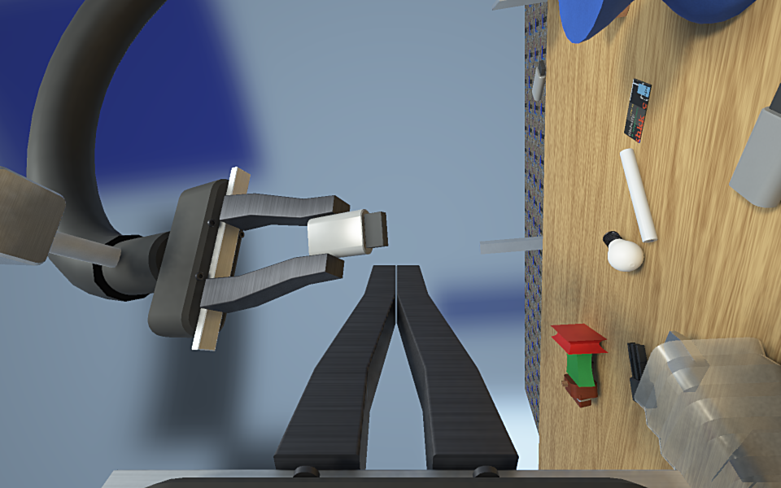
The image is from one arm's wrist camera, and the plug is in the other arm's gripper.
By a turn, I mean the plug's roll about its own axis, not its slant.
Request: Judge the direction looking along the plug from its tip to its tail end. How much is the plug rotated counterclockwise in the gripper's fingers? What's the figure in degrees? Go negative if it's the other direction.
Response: 15.1
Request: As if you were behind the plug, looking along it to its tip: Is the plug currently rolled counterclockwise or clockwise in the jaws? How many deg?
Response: clockwise, 15.1°
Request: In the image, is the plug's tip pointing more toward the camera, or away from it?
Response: toward
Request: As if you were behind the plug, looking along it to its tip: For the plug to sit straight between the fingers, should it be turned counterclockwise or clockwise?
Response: counterclockwise
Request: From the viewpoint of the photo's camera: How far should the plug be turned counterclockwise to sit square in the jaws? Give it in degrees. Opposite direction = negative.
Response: -15.1
